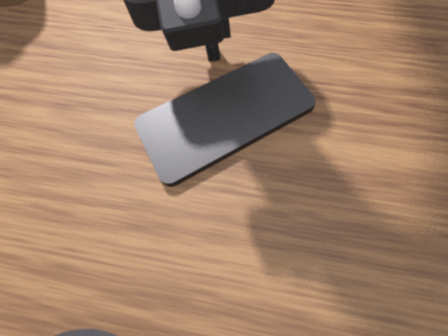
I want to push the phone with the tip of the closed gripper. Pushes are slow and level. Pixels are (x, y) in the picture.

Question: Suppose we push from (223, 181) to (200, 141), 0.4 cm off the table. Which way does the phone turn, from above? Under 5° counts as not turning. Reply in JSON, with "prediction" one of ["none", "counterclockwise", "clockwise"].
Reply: {"prediction": "clockwise"}
